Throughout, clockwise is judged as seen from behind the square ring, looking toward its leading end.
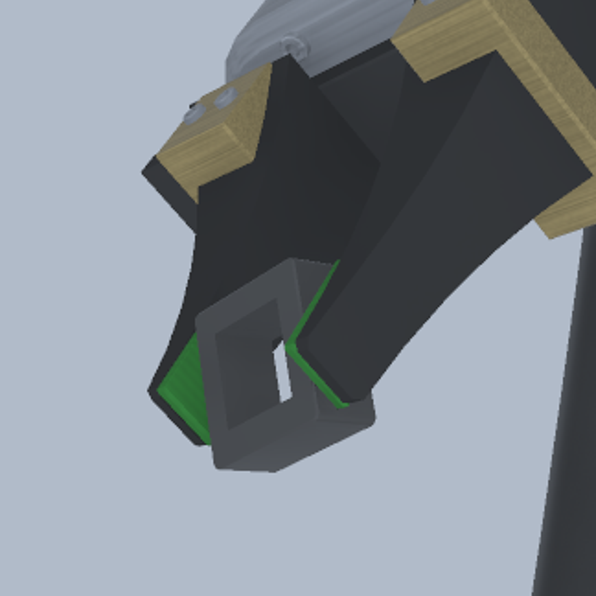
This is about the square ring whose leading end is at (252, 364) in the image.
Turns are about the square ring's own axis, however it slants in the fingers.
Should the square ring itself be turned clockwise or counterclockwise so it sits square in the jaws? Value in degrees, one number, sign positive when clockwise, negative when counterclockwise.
-7
